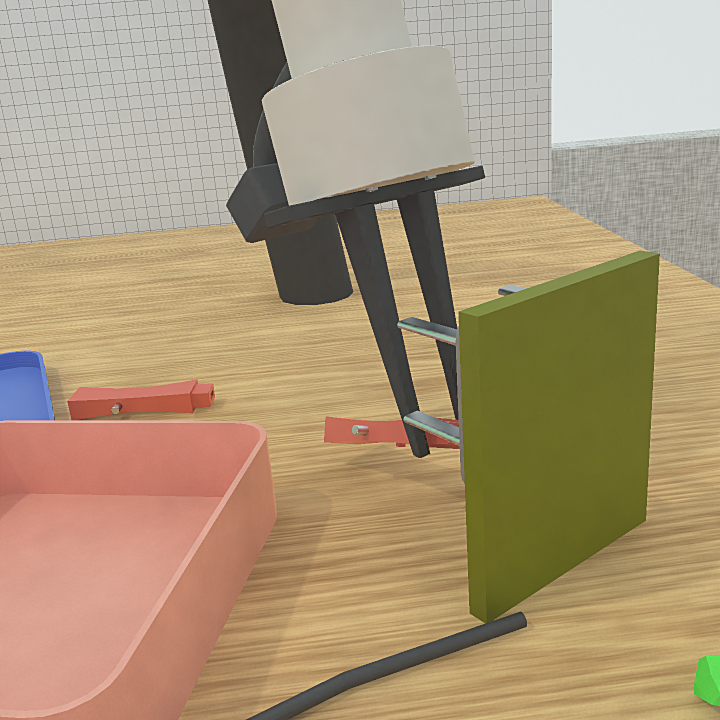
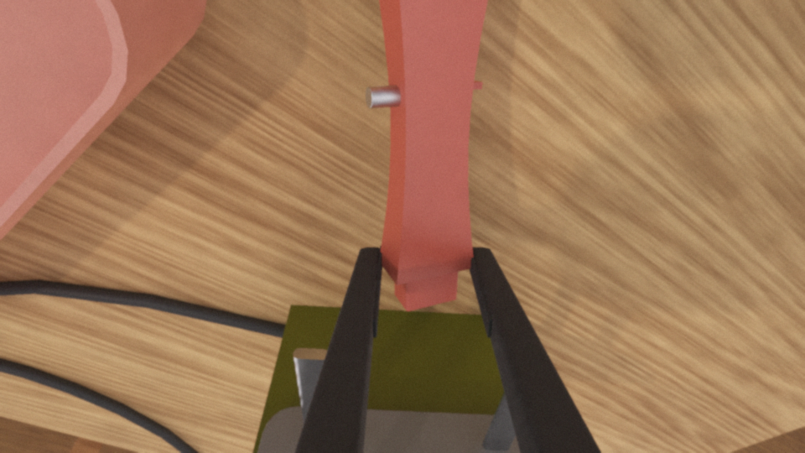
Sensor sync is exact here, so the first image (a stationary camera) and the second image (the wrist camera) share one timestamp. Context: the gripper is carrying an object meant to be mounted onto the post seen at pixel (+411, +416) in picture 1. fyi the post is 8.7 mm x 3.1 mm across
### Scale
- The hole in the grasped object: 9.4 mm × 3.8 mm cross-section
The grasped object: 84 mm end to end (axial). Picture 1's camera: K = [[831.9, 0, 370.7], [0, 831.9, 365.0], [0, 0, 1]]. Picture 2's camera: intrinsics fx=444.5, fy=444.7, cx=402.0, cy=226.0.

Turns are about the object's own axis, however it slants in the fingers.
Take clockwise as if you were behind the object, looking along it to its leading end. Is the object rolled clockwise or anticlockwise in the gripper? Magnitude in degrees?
23° anticlockwise
